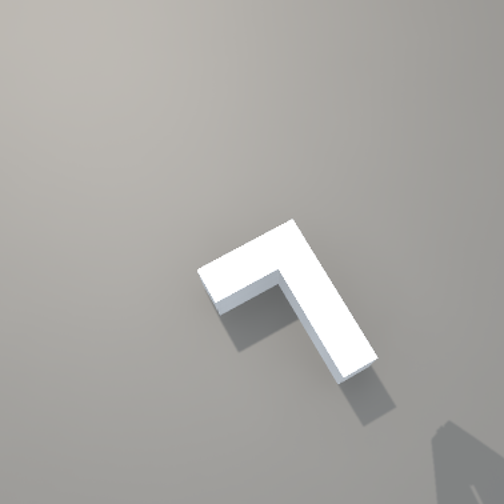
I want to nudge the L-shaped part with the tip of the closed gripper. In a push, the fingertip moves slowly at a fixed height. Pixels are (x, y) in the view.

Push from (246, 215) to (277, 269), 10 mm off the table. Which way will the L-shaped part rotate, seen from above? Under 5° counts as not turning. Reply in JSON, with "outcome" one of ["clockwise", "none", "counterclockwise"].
{"outcome": "none"}

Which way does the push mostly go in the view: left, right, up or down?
down
